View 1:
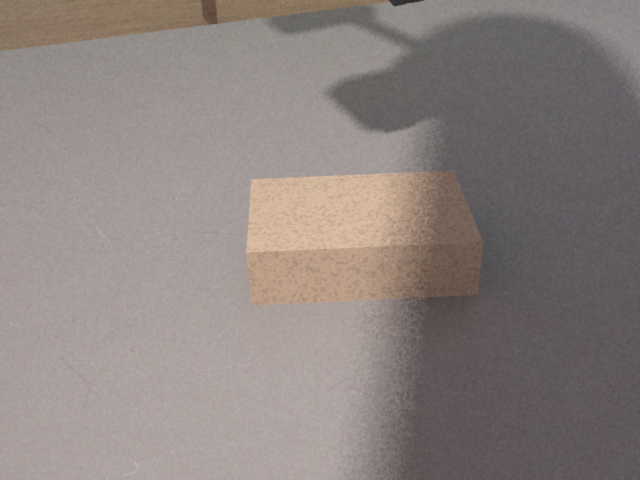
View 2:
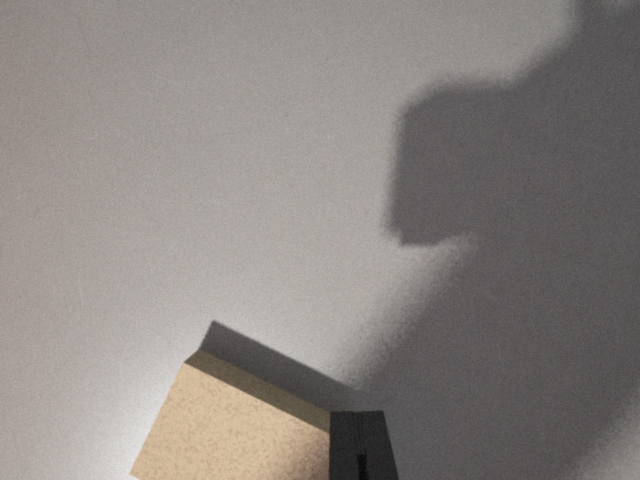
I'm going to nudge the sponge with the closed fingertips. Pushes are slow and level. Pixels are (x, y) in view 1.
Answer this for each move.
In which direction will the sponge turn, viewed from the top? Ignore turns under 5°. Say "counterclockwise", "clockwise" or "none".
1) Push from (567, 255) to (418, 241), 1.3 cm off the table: none
